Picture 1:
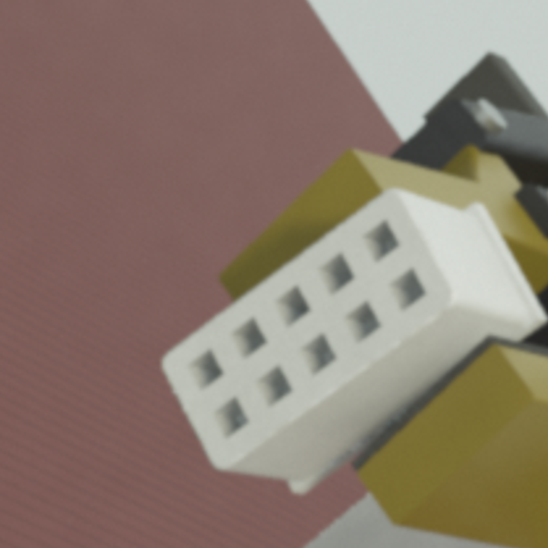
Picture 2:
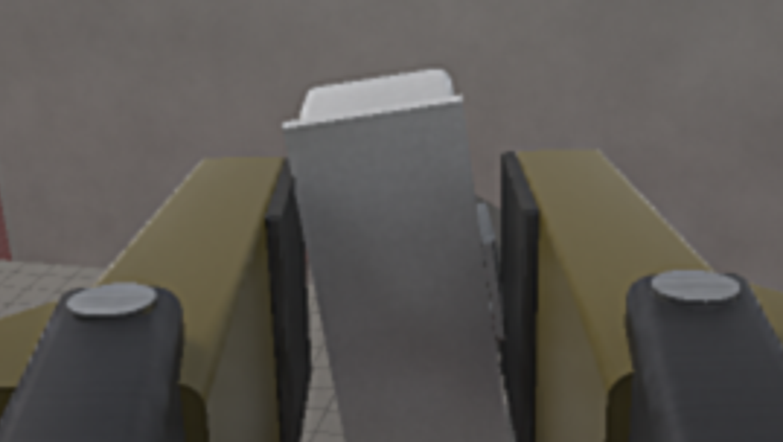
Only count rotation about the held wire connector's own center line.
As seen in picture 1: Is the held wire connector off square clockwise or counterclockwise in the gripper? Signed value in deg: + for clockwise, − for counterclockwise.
8
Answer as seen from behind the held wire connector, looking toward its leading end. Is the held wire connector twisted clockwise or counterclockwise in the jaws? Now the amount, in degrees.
Counterclockwise, 8°
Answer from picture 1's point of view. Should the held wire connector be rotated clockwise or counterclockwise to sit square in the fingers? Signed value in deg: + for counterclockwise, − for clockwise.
8
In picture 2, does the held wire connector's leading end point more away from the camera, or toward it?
Away
